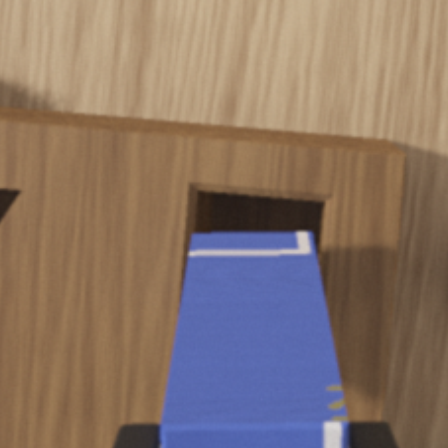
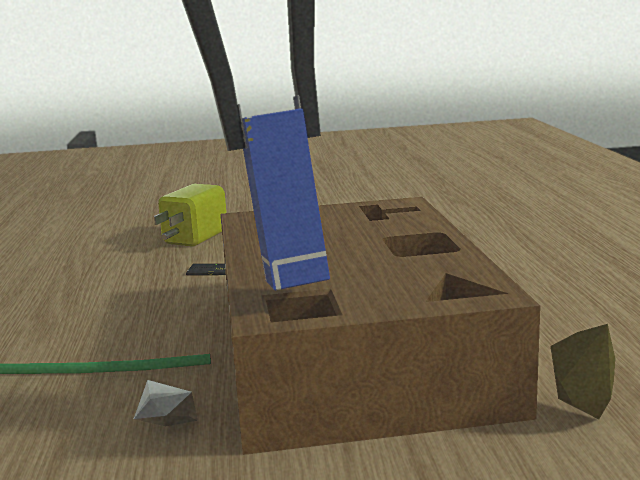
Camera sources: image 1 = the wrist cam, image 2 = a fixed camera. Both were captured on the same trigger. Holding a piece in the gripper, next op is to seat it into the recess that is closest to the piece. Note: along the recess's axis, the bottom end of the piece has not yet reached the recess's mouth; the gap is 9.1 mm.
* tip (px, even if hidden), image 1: [252, 287]
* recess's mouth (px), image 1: [255, 261]
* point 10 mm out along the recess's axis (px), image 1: [252, 271]
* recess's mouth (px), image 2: [300, 304]
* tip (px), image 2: [297, 281]
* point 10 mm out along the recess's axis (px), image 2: [298, 281]
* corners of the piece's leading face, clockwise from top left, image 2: [267, 282], [317, 272], [328, 279], [275, 290]
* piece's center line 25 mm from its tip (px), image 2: [287, 220]
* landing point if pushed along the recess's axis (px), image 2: [298, 301]
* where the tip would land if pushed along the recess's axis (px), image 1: [255, 277]

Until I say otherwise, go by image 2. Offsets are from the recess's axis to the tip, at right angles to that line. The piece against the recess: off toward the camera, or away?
away

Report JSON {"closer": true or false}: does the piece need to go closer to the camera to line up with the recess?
{"closer": true}

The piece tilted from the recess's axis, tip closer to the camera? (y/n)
yes

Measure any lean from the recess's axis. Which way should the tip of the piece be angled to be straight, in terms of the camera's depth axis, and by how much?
Away from the camera, 10°

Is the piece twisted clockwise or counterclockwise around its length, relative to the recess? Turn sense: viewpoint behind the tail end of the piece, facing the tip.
counterclockwise

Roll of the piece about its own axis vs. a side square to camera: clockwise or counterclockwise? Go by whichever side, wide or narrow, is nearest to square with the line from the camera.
counterclockwise
